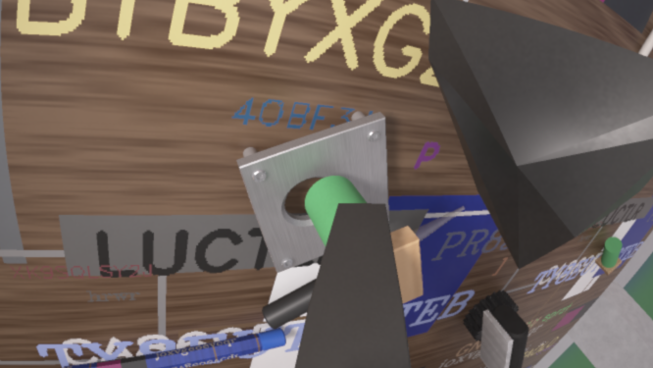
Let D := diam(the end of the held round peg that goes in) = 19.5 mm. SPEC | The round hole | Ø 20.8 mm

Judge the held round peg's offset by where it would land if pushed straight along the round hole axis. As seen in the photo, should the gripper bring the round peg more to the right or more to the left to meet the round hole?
It should bring it more to the left.
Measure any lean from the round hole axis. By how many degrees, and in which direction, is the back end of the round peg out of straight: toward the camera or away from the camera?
10°, toward the camera
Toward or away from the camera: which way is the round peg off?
Toward the camera
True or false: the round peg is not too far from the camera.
True
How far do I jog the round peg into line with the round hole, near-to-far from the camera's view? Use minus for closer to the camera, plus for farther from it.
+2.9 mm
